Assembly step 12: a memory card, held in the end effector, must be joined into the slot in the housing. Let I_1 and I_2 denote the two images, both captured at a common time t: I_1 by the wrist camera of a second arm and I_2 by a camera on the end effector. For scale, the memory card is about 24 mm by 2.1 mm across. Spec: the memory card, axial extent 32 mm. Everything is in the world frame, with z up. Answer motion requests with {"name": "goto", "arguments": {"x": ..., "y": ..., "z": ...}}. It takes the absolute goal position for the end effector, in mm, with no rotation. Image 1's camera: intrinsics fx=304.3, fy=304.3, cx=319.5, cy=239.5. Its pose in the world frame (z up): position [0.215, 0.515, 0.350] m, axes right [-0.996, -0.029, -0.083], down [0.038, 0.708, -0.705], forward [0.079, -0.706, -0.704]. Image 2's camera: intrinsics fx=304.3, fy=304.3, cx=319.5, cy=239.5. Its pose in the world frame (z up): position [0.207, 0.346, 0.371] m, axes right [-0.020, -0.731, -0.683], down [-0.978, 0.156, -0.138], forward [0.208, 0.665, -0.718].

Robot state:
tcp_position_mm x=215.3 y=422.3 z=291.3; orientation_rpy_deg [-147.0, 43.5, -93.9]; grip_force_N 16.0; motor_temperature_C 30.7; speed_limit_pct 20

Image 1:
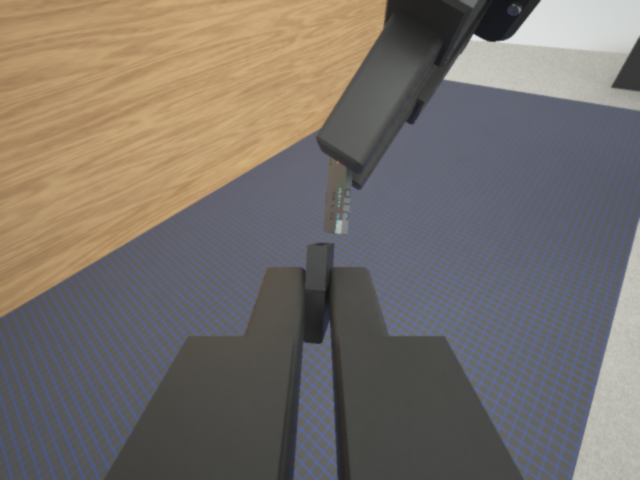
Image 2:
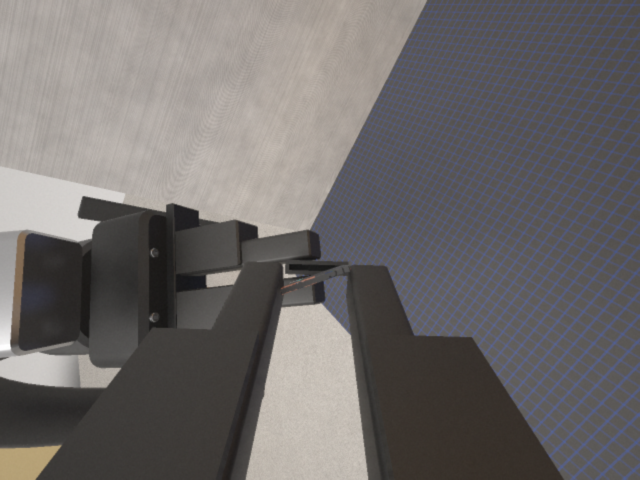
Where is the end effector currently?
x=215.3 y=422.3 z=291.3
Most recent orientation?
[-147.0, 43.5, -93.9]
